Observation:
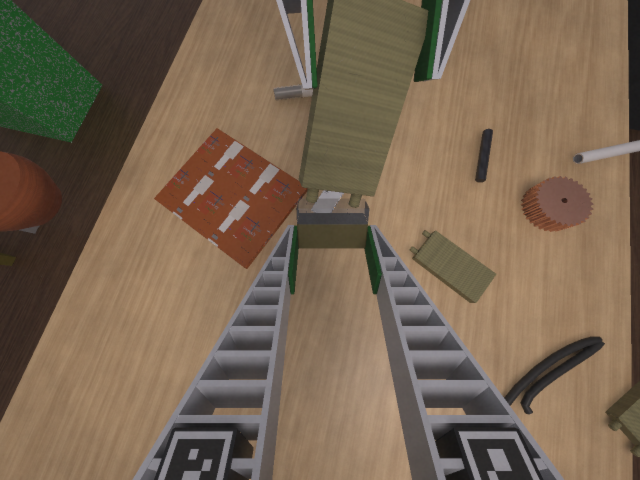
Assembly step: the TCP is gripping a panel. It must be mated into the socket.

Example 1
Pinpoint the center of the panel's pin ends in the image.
[332, 203]
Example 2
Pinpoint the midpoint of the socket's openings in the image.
[332, 203]
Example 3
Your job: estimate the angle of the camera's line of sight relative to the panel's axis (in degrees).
71°
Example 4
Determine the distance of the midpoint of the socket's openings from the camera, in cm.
13.6 cm
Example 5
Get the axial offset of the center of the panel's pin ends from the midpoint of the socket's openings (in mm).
4 mm
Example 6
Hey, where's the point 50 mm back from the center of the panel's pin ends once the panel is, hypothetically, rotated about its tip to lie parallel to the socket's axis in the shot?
[335, 85]
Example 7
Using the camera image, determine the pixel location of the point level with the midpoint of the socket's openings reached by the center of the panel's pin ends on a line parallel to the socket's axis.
[332, 210]
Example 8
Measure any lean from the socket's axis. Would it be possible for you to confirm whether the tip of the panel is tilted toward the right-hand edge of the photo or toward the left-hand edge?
It is tilted toward the left-hand edge.
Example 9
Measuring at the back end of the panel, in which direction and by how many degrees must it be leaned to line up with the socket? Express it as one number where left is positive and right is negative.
+11°
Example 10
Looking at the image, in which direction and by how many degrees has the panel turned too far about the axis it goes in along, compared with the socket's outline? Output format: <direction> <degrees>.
counterclockwise 13
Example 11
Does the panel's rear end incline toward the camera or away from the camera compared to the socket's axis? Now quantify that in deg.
Away, 1°
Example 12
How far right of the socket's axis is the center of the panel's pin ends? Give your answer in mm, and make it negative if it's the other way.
0
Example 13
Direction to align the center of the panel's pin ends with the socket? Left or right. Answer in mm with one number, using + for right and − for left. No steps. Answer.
0
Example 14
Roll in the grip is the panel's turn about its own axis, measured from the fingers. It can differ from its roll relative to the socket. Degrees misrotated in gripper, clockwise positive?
-13°
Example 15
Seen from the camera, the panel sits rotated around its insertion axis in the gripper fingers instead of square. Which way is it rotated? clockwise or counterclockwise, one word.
counterclockwise
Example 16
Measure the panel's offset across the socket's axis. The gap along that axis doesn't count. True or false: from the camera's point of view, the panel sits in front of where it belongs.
True
